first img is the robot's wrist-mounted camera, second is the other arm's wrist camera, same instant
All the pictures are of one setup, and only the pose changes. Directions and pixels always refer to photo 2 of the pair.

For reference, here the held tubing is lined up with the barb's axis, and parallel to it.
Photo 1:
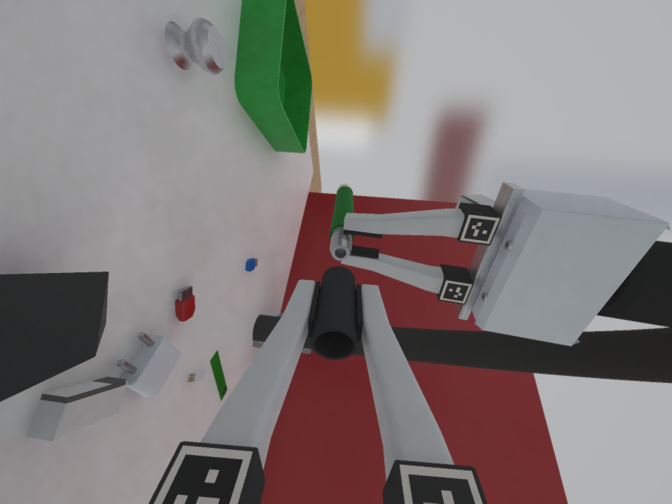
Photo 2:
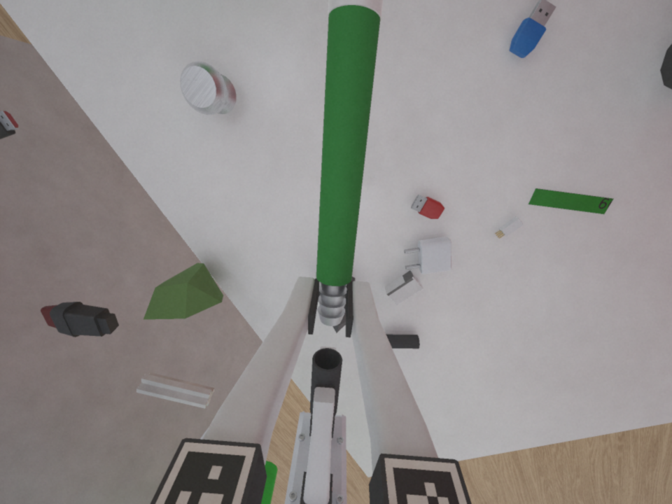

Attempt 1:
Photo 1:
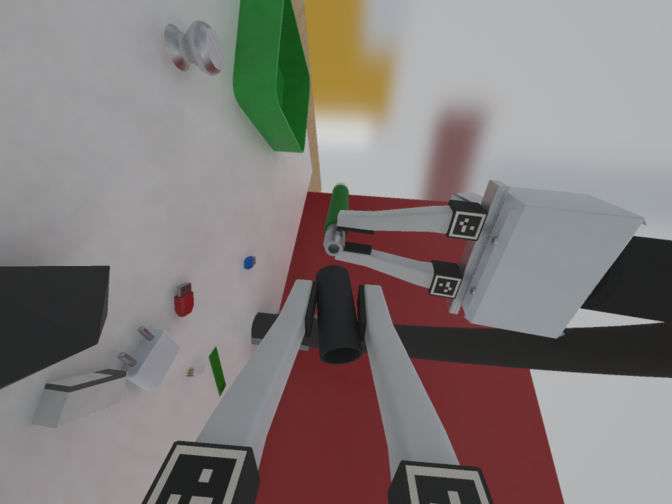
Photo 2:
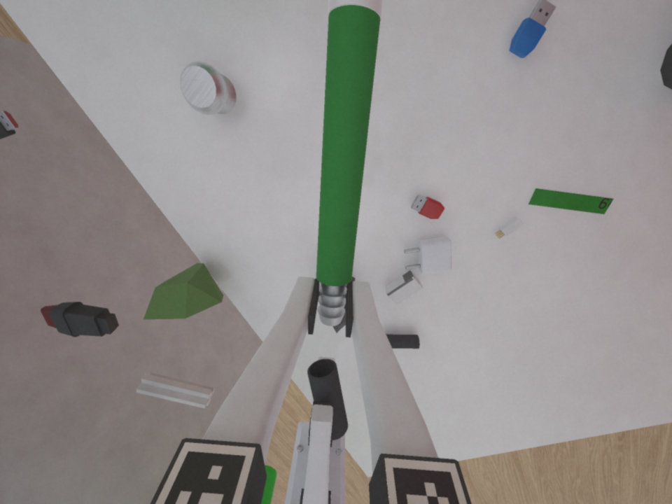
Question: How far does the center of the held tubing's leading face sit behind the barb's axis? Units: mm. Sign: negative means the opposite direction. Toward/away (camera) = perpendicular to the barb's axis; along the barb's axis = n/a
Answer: -1.1

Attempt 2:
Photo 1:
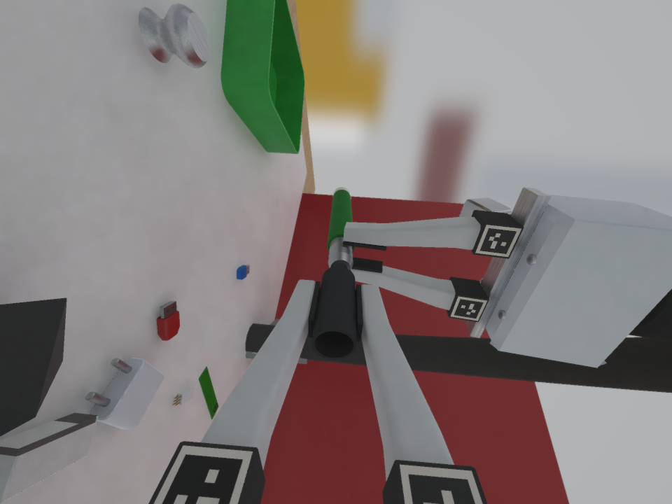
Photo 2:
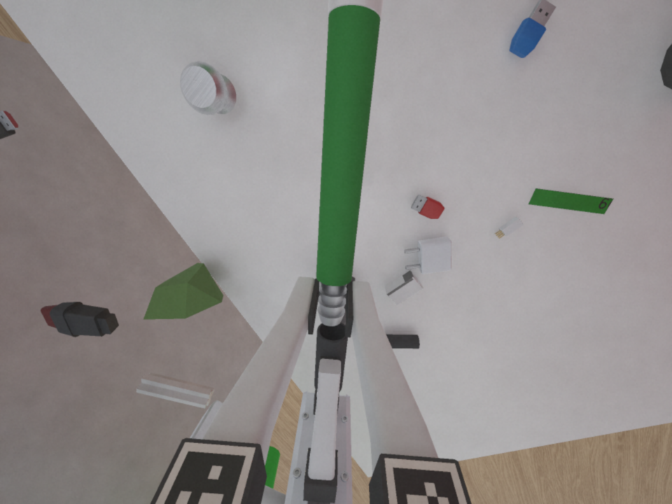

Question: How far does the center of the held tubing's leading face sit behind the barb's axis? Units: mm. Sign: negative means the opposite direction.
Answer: 0.8

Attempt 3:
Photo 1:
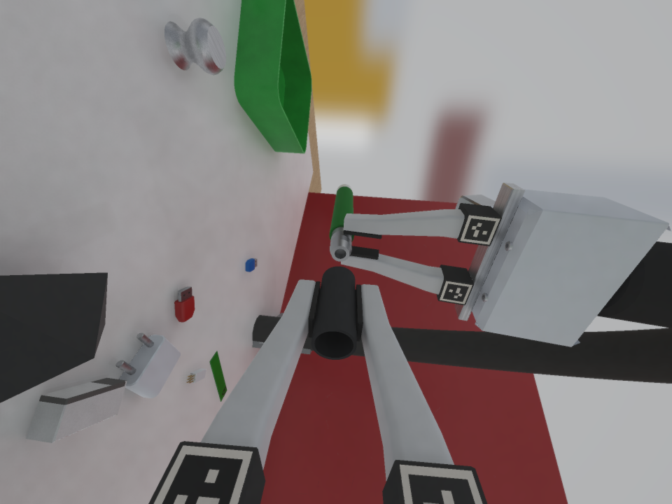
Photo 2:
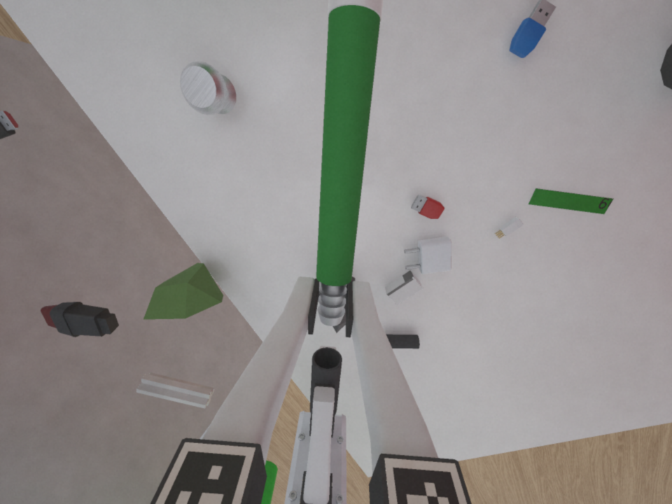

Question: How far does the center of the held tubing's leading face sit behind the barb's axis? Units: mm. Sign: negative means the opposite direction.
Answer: 0.0

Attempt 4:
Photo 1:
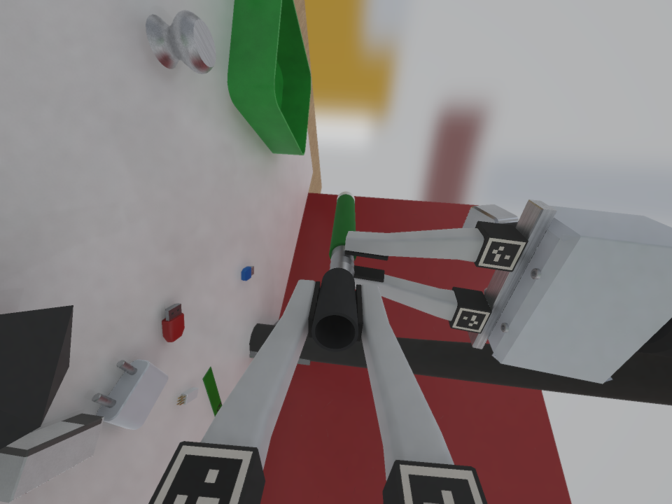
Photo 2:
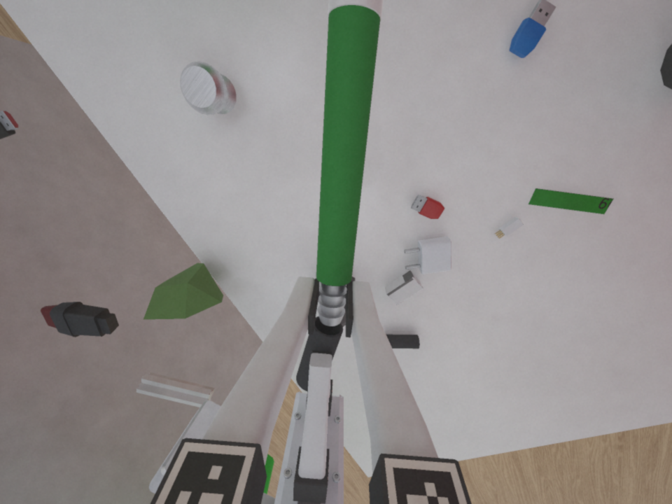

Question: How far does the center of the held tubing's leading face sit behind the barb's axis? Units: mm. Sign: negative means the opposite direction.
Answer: 1.5
